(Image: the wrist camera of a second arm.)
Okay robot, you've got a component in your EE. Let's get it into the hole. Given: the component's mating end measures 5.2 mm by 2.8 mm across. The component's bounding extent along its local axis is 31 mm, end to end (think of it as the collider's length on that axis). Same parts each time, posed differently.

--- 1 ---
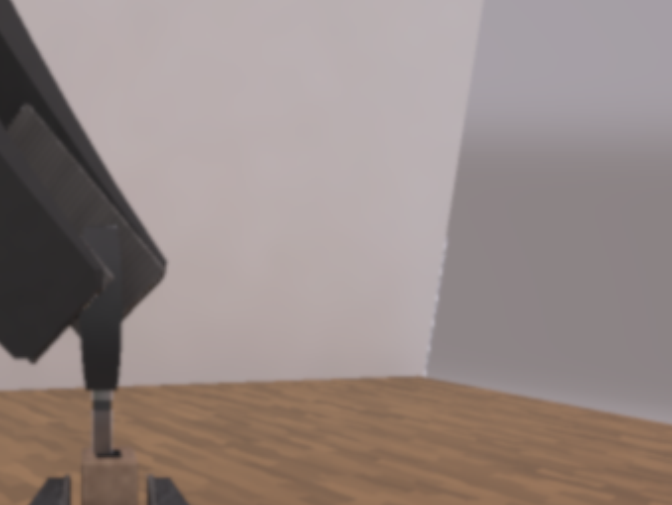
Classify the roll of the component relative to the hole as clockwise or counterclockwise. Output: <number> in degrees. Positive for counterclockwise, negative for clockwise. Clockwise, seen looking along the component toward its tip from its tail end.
-2

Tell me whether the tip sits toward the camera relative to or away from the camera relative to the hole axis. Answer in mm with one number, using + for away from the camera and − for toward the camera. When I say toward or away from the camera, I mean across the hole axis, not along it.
1

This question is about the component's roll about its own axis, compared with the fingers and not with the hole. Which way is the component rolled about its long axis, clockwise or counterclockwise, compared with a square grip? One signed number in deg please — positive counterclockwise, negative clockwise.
29

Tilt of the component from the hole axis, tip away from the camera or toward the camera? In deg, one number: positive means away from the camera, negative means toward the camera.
4
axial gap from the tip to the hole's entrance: 0 mm

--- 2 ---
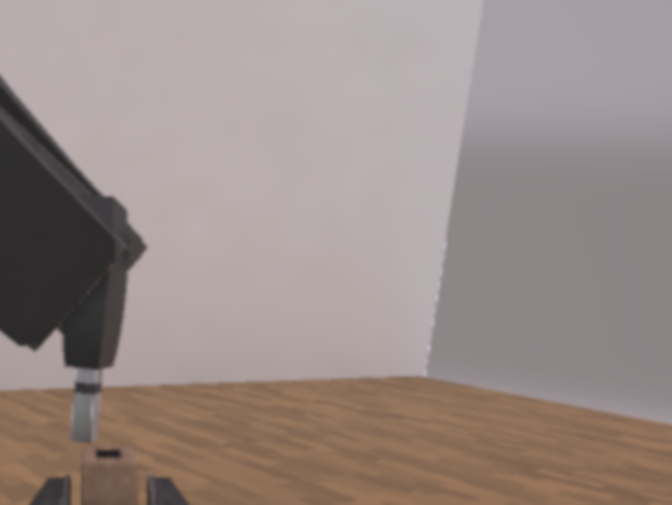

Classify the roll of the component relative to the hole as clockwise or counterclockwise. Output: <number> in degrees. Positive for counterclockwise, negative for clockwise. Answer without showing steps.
-12

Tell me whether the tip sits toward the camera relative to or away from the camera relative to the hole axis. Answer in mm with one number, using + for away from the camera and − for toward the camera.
-6

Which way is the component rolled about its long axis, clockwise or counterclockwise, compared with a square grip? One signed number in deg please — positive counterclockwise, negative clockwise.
1

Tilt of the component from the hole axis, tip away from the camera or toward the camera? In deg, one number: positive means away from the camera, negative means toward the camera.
-3
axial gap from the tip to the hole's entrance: 3 mm
